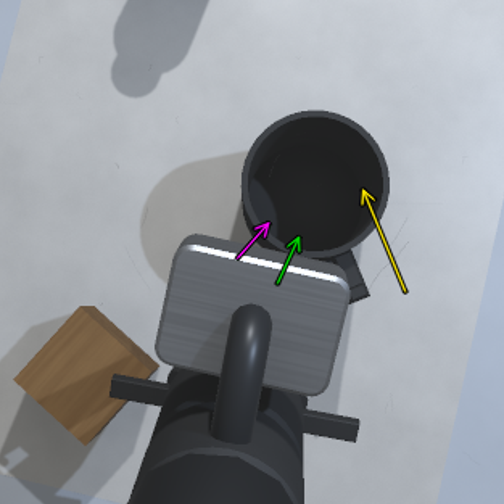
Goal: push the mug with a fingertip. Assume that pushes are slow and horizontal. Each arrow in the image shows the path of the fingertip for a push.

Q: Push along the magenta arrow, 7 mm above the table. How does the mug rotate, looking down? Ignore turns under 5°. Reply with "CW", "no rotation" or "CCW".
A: CW
